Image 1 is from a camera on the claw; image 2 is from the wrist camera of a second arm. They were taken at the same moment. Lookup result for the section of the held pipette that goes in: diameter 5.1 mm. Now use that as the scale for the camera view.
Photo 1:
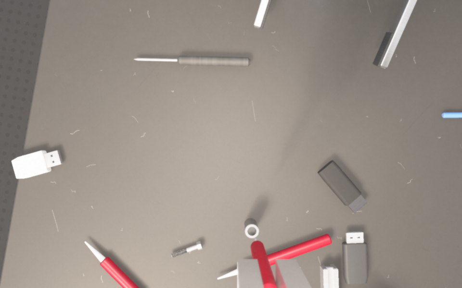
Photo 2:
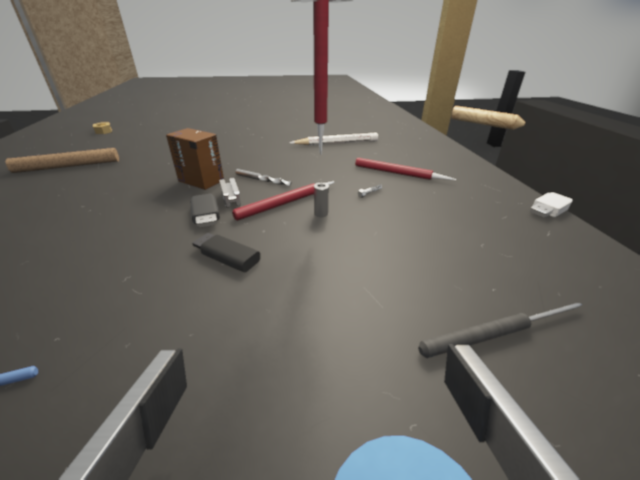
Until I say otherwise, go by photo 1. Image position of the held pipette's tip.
(255, 238)
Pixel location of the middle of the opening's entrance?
(251, 231)
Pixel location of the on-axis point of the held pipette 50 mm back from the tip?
(260, 259)
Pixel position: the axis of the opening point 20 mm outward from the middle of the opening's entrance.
(253, 237)
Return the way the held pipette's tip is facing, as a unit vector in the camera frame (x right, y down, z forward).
[0.00, 0.00, 1.00]
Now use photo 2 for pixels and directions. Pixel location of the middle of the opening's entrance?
(321, 185)
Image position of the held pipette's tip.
(320, 154)
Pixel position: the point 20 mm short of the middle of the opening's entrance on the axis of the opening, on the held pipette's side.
(321, 160)
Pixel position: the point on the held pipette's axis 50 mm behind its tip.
(320, 76)
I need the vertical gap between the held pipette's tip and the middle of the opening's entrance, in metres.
0.025 m
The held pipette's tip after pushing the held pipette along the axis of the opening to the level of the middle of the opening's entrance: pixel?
(320, 186)
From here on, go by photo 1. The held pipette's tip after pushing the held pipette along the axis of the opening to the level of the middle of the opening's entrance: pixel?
(253, 230)
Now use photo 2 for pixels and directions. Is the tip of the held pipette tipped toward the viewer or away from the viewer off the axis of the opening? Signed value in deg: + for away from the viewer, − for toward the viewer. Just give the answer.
0
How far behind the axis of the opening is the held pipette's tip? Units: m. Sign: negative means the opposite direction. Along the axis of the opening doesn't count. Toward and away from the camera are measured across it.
-0.001
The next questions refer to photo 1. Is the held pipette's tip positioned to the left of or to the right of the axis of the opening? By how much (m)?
Right, 0.001 m
